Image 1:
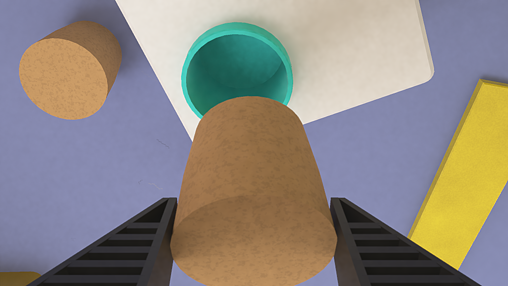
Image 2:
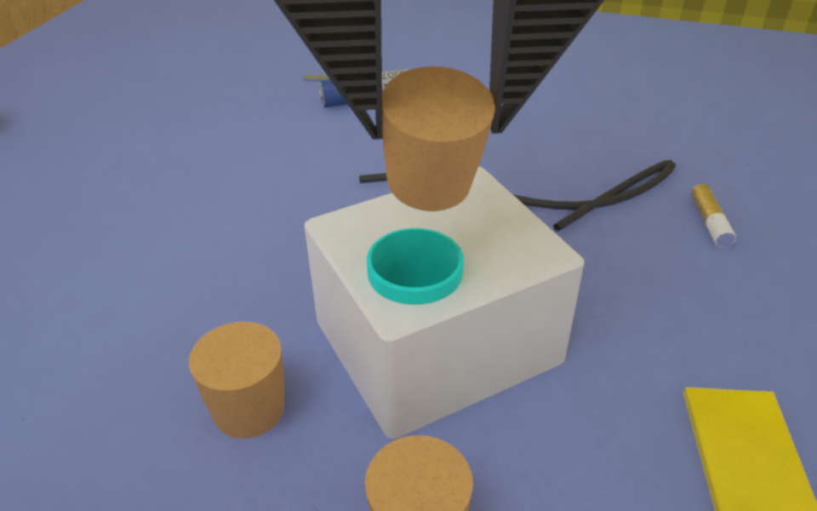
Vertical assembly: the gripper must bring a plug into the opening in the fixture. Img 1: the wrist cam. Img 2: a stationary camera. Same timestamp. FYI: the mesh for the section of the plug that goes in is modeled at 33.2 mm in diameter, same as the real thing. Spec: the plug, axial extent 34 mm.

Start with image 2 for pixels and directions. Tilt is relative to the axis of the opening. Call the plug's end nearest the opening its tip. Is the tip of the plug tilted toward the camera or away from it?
away

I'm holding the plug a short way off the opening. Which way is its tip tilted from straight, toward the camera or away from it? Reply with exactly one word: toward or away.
away

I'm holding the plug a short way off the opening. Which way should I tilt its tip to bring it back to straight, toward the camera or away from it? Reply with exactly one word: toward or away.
toward

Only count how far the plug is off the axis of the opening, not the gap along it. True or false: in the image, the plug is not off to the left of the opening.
True

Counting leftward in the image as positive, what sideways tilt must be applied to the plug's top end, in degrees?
4.0°

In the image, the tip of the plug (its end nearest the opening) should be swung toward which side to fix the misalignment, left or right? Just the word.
right
